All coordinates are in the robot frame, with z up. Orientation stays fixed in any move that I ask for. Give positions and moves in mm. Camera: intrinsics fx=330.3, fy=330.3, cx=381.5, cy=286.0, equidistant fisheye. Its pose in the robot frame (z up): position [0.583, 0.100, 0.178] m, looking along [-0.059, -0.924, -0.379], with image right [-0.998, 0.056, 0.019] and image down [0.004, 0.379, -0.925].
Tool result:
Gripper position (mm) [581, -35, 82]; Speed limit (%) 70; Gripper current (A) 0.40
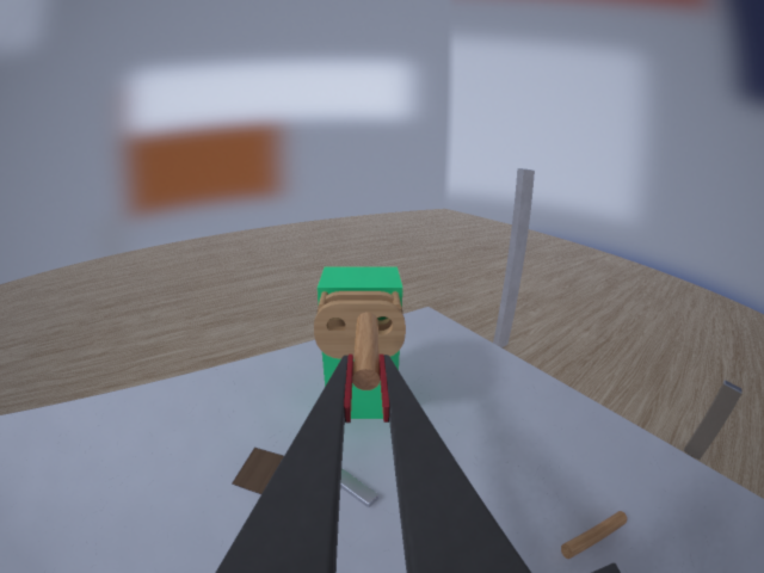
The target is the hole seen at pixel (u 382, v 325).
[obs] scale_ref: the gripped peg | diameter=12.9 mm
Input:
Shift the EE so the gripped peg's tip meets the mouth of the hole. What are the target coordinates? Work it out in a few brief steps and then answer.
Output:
Now at [581, -35, 82]
Move by [-10, -15, -11]
x: 581 - 10 = 571
y: -35 - 15 = -50
z: 82 - 11 = 71
Answer: [571, -50, 71]
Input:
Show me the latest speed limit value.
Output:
70%
